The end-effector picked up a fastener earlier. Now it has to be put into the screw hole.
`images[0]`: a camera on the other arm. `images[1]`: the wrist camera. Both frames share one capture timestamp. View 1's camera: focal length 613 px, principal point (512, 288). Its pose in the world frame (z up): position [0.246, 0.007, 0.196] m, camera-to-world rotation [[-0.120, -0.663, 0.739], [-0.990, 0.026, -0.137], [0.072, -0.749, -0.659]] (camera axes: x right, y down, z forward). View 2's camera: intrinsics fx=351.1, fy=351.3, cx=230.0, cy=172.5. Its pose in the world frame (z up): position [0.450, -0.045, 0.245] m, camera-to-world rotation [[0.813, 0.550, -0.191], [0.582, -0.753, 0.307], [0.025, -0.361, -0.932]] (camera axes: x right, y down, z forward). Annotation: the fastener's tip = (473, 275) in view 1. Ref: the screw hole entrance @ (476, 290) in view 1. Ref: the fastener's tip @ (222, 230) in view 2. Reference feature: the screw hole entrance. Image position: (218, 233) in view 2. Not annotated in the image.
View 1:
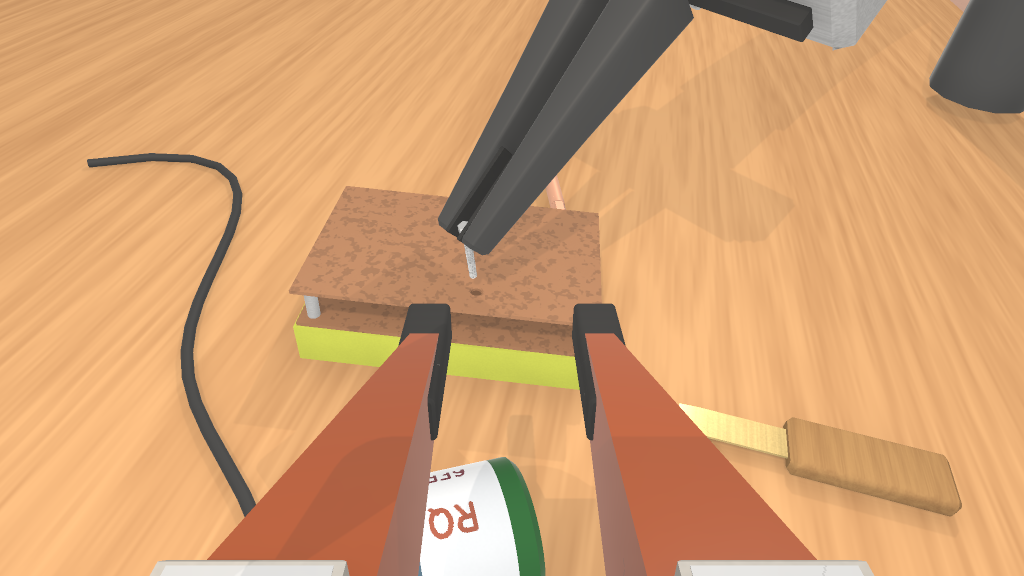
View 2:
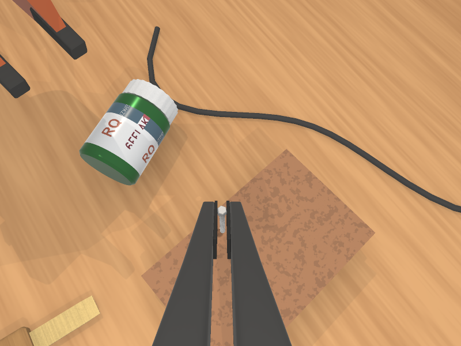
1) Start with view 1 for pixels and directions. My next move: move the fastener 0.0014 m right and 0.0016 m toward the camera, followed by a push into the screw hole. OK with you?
Not yet. Tilt the fastener's top 8° right and 8° away from the camera, pivoting on its tip. Then make that move, and push it straight in.
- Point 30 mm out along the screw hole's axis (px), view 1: (479, 228)
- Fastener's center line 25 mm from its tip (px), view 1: (465, 229)
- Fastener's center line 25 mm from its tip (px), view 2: (221, 211)
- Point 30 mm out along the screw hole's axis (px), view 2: (218, 221)
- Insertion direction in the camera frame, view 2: [-0.02, 0.36, 0.93]
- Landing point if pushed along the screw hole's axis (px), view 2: (222, 233)
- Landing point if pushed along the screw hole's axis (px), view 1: (472, 288)
